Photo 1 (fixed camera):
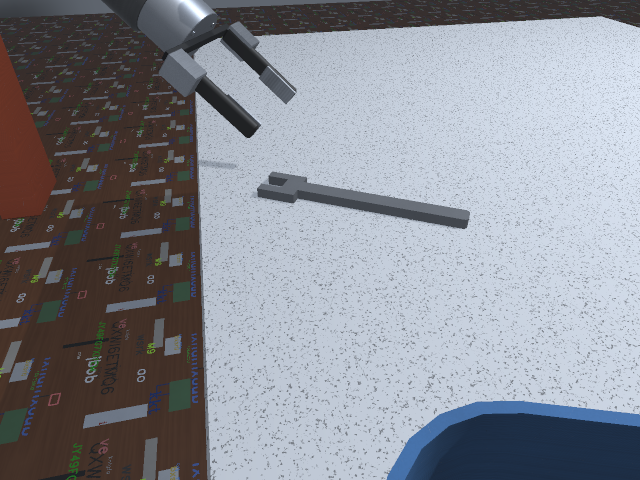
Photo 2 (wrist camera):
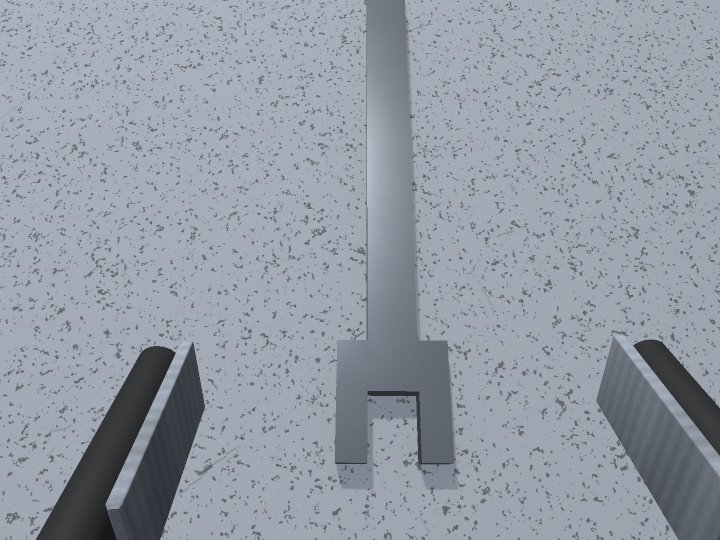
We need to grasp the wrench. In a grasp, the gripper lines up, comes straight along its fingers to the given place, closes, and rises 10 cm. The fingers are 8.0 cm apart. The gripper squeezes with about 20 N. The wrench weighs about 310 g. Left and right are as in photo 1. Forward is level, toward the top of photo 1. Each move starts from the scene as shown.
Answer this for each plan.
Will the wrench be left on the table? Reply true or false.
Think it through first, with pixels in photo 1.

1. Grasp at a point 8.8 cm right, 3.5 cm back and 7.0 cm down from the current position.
Open fingertips: [358, 219] and [378, 178]
Their height above the table: 1.1 cm
Way in: clear.
The fingers overlap it by 0.8 cm from their tips.
Width at the pads: 1.6 cm
Once gripped, the pads press on it head-on.
Weight: about 310 g
Center of mass: [351, 199]
The pads can hold that.
Answer: false

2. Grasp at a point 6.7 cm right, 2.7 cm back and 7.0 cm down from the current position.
Open fingertips: [334, 215] and [356, 174]
Their height above the table: 1.0 cm
Way in: clear.
The fingers overlap it by 0.9 cm from their tips.
Width at the pads: 1.6 cm
Once gripped, the pads press on it head-on.
Weight: about 310 g
Center of mass: [351, 199]
The pads can hold that.
Answer: false

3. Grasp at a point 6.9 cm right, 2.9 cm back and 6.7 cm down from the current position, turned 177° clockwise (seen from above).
Open fingertips: [338, 213] and [356, 172]
Their height above the table: 1.4 cm
Way in: clear.
The fingers overlap it by 0.4 cm from their tips.
Width at the pads: 1.6 cm
Once gripped, the pads press on it about 5° from head-on.
Weight: about 310 g
Center of mass: [351, 199]
The pads can hold that.
Answer: false

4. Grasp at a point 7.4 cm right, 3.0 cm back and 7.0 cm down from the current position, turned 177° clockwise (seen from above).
Open fingertips: [344, 216] and [361, 175]
Their height above the table: 1.1 cm
Way in: clear.
The fingers overlap it by 0.9 cm from their tips.
Width at the pads: 1.7 cm
Once gripped, the pads press on it about 5° from head-on.
Weight: about 310 g
Center of mass: [351, 199]
The pads can hold that.
Answer: false

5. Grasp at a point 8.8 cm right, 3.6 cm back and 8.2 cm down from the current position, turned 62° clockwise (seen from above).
Open fingertips: [326, 211] and [407, 204]
Their height above the table: -0.1 cm
Way in: a finger hits the wrench at [322, 189].
Answer: true

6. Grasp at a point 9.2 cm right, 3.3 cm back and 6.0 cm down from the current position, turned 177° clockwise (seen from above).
Open fingertips: [364, 209] and [379, 168]
Their height above the table: 2.0 cm
Way in: clear.
Between the pads: nothing. They close 0.5 cm to the side of it.
Answer: true
